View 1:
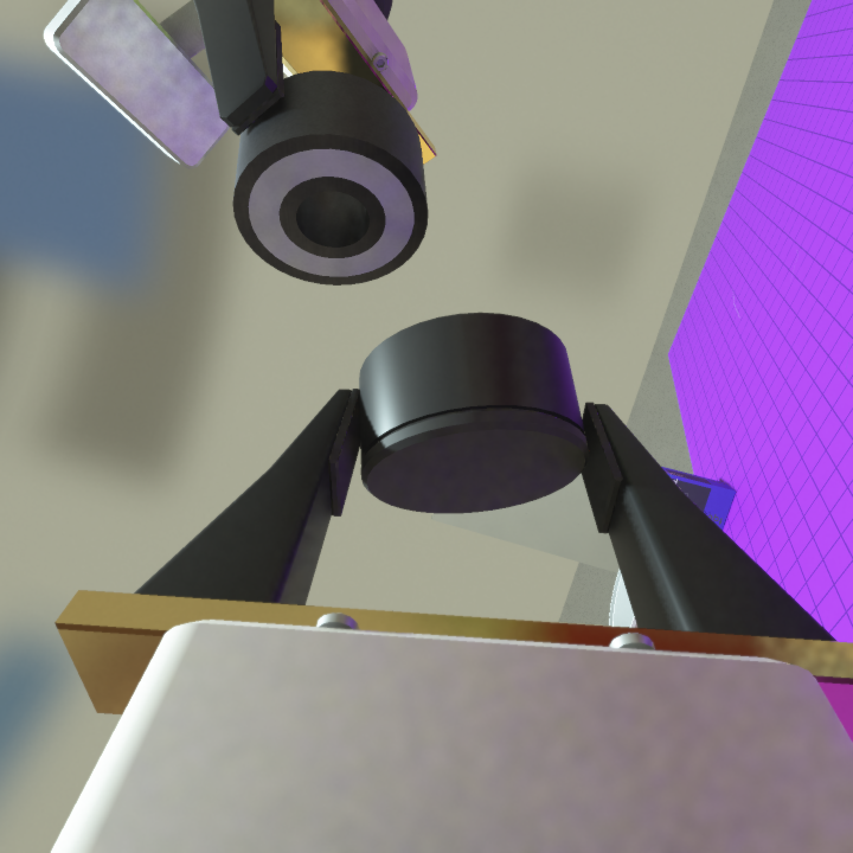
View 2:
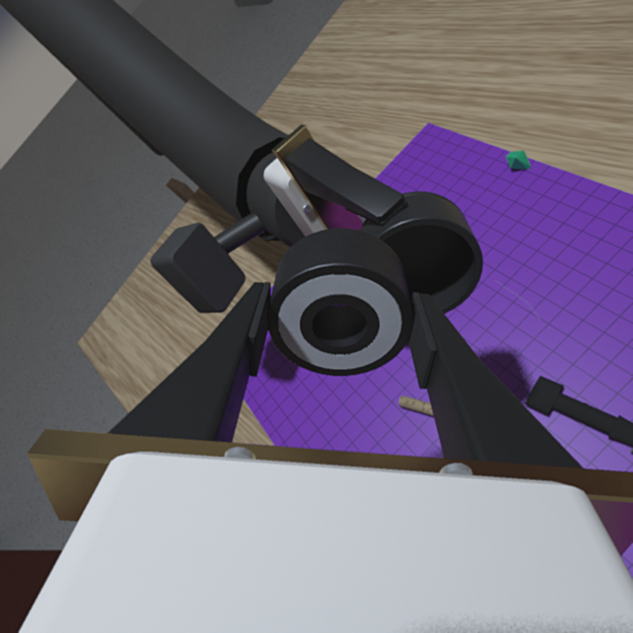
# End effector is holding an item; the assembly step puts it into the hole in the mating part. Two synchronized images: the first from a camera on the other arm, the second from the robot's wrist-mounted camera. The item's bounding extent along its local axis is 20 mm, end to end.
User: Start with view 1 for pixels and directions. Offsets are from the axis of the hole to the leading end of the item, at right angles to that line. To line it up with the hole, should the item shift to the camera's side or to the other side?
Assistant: the other side
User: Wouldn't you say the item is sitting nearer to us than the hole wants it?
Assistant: Yes
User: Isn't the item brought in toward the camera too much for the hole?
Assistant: Yes
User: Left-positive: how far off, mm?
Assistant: 26.8 mm
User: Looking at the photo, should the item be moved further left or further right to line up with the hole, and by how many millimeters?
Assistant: Further right, 26.8 mm
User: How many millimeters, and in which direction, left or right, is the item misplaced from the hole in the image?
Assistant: 26.8 mm, left
